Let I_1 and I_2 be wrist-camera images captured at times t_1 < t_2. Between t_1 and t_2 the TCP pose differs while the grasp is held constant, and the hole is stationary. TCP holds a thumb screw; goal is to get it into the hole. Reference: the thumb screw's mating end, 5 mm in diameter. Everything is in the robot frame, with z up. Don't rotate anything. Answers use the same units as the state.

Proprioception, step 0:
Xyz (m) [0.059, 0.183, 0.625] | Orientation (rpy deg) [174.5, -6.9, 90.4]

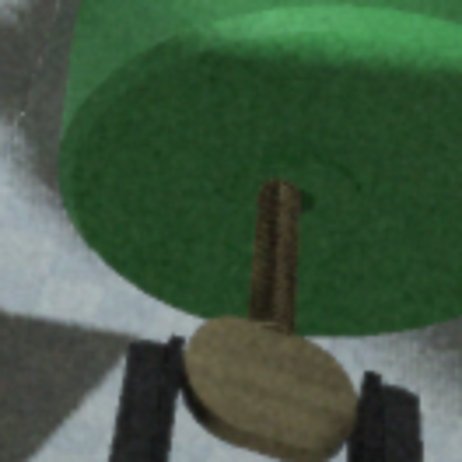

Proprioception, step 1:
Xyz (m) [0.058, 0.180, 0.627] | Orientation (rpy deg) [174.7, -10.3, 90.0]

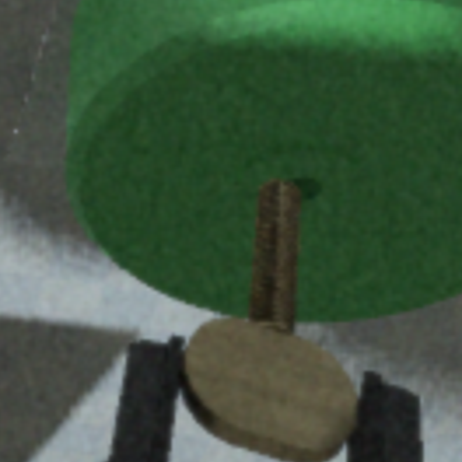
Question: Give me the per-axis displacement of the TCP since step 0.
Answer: [-0.001, -0.003, 0.002]
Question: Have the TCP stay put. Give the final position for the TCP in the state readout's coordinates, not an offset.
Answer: [0.058, 0.180, 0.627]
